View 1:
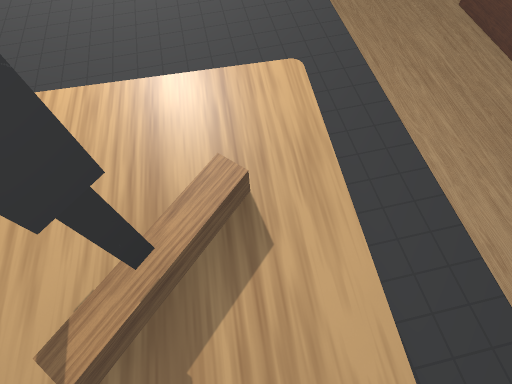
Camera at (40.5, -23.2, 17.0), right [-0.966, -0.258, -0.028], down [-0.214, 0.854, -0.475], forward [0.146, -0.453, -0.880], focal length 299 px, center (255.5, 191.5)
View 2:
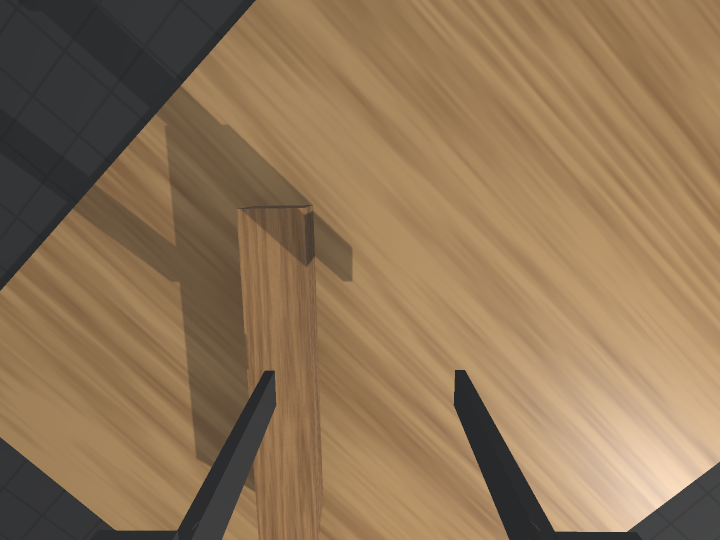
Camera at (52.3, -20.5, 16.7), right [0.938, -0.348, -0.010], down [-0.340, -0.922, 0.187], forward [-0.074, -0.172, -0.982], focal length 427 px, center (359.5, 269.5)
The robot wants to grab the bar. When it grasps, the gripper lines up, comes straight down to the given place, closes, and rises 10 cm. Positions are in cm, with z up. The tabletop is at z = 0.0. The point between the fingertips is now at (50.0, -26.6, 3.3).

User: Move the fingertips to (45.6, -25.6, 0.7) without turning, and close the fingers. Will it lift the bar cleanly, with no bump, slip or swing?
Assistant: Yes
